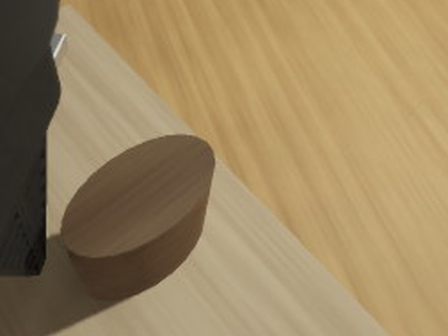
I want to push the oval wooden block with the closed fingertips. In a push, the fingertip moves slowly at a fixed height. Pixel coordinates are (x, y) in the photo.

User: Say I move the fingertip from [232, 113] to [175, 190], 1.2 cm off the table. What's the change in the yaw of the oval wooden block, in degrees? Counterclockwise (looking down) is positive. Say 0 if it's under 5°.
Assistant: 0

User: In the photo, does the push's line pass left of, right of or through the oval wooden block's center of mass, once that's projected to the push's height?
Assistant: Through it

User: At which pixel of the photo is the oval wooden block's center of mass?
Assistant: [142, 221]

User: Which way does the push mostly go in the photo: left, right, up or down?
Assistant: down
